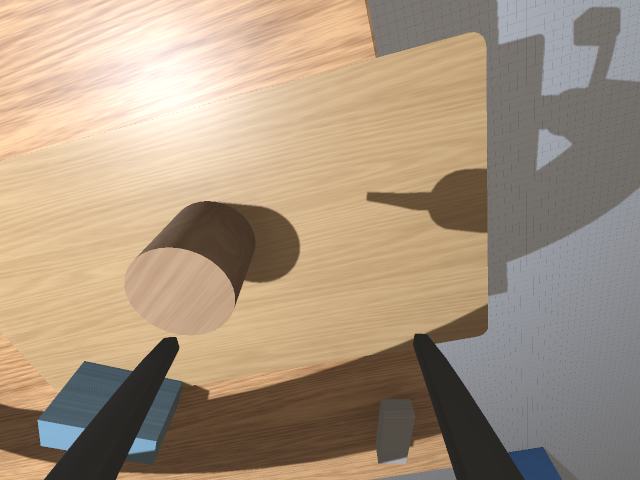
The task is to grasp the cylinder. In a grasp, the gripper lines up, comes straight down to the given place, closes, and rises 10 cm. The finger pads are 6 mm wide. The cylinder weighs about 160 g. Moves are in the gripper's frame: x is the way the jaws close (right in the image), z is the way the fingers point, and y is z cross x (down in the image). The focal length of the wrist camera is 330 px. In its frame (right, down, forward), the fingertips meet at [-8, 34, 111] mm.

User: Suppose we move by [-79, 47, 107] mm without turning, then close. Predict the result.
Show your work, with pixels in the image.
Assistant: Open fingertips: [139, 278] and [253, 277]
Their height above the table: 49 mm
Way in: clear.
The fingers overlap it by 24 mm from their tips.
Width at the pads: 67 mm
Once gripped, the pads press on it about 5° from head-on.
Weight: about 160 g
Center of mass: [199, 263], 4 mm horizontally from the middle of where it's gripped
The pads can hold that.
Answer: It's held firmly, and lifts cleanly.

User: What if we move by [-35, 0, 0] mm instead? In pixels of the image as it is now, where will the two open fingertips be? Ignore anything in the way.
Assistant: [73, 343] and [307, 340]

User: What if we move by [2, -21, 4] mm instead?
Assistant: [175, 285] and [425, 281]

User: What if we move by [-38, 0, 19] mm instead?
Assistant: [98, 307] and [301, 304]

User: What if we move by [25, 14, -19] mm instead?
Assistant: [244, 420] and [505, 417]
